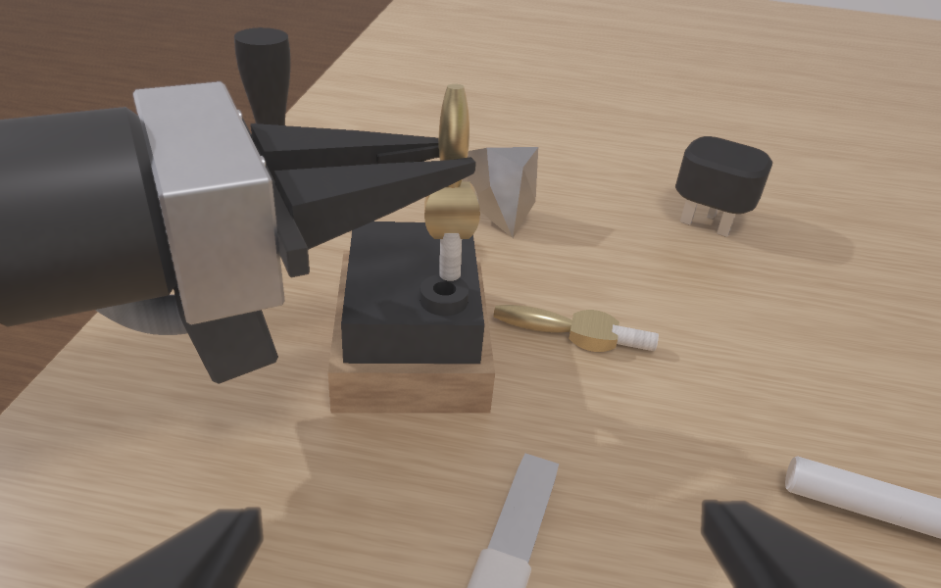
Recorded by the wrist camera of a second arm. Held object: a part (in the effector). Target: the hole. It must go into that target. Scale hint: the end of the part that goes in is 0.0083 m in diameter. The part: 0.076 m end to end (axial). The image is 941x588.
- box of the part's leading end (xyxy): [440, 270, 459, 280]
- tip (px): (450, 275)
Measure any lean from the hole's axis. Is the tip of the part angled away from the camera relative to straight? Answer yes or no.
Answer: no
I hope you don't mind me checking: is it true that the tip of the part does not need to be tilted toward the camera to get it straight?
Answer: Yes
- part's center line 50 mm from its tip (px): (453, 157)
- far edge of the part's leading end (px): (450, 270)
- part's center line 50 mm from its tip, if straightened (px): (457, 161)
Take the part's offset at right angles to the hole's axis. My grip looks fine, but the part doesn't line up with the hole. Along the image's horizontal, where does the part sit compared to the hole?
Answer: To the right of it.
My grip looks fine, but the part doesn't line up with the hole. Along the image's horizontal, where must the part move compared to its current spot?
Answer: To the left of it.
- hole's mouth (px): (444, 288)
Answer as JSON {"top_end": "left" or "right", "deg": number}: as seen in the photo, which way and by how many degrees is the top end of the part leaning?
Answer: {"top_end": "left", "deg": 2}
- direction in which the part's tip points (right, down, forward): [-0.04, 0.83, 0.55]
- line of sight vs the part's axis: 58°
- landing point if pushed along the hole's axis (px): (449, 276)
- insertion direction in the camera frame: [-0.07, 0.79, 0.61]
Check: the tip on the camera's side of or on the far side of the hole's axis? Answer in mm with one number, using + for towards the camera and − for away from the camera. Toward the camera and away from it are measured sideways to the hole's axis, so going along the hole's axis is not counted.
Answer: -7.9
